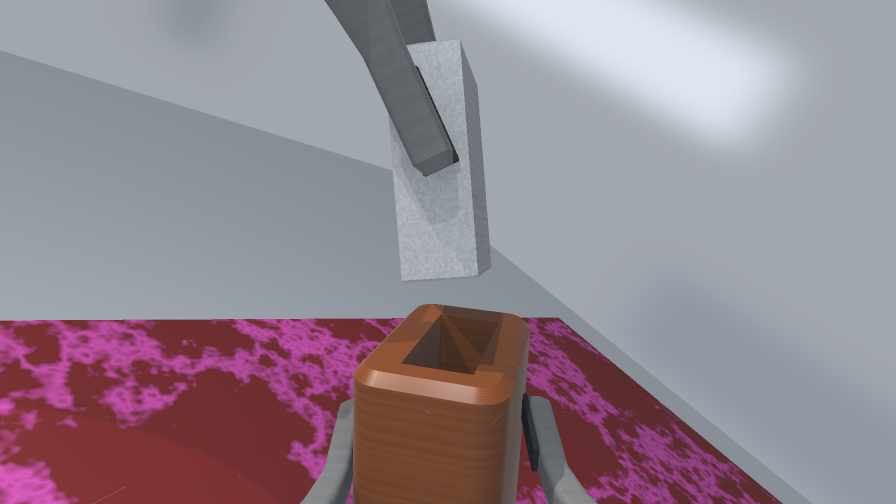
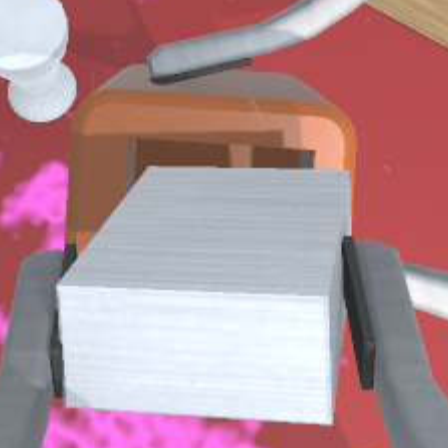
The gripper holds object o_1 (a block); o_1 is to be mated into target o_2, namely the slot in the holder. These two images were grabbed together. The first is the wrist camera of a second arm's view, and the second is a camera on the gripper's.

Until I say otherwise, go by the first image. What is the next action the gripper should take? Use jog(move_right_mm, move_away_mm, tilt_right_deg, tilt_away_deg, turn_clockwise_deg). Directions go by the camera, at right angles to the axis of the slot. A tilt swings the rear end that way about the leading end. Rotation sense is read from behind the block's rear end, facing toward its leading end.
jog(1.1, 3.3, 7, -12, 5)
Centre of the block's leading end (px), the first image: (452, 275)
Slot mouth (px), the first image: (455, 340)
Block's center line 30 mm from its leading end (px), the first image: (438, 99)
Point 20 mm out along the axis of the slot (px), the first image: (460, 233)
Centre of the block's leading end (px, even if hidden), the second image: (249, 213)
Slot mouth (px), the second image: (219, 190)
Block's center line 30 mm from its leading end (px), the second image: (202, 328)
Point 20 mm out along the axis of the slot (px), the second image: (222, 220)
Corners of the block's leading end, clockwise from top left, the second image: (153, 168), (346, 171), (349, 260), (157, 253)
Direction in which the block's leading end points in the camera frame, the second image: [0.20, -0.14, 0.97]
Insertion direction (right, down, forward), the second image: [0.01, 0.02, 1.00]
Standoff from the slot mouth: 13 mm
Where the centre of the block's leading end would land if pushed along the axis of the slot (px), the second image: (245, 194)
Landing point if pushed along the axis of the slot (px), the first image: (448, 347)
